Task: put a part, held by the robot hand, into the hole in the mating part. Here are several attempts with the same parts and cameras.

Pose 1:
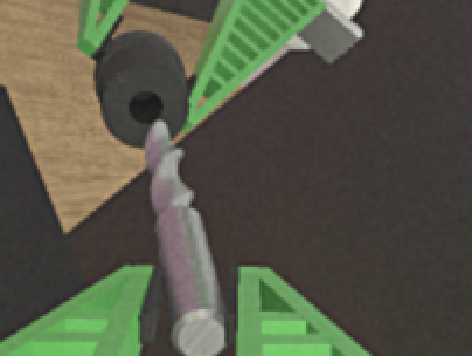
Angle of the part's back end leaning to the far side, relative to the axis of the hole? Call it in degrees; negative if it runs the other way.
0
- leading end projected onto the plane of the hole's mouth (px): (153, 107)
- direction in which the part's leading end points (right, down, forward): [-0.15, -0.38, 0.91]
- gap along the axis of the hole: 22 mm

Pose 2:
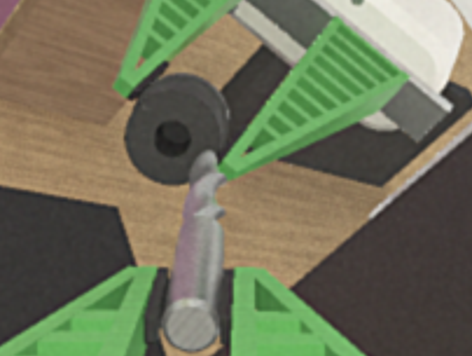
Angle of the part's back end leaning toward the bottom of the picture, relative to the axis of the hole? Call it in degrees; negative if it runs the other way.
5
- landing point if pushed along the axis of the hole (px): (209, 166)
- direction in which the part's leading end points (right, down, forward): [0.01, -0.28, 0.96]
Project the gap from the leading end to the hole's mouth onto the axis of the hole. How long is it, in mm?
Can't tell exactly from nearly end-on: probably 0 to 15 mm. A look from the side would help.

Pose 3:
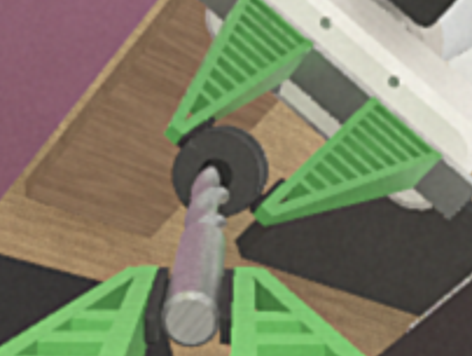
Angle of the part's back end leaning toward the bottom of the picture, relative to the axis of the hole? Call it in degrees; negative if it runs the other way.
10
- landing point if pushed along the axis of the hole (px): (218, 179)
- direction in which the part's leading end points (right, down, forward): [0.02, -0.22, 0.98]
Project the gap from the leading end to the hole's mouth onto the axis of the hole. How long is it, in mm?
Can't tell exactly from nearly end-on: probably 10 to 33 mm. A look from the side would help.

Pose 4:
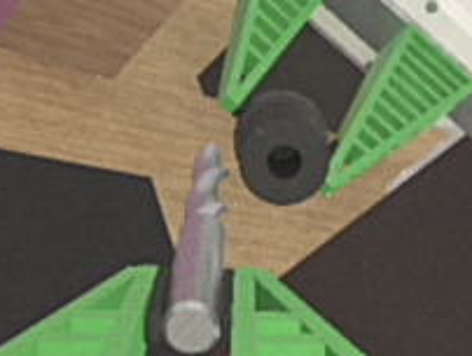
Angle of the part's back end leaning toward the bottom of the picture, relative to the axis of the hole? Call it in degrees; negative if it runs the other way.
3
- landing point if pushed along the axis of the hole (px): (213, 150)
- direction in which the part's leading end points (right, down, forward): [0.02, -0.31, 0.95]
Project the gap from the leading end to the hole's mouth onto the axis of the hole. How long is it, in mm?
Can't tell exactly from nearly end-on: probably 3 to 25 mm. A look from the side would help.
